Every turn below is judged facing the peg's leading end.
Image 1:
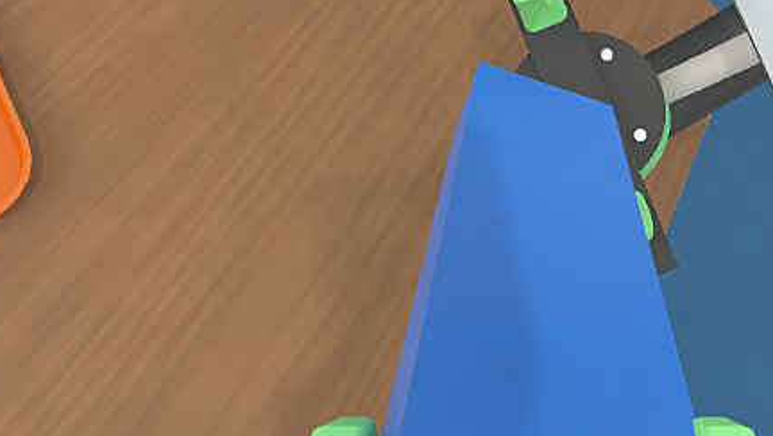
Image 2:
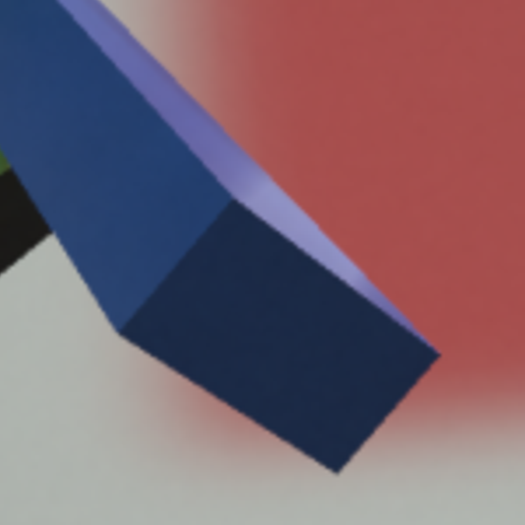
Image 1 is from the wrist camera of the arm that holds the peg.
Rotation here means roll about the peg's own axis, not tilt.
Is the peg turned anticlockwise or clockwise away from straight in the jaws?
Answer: Anticlockwise
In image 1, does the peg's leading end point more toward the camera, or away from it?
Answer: Away
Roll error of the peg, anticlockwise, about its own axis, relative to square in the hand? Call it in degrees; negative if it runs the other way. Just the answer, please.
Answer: 20
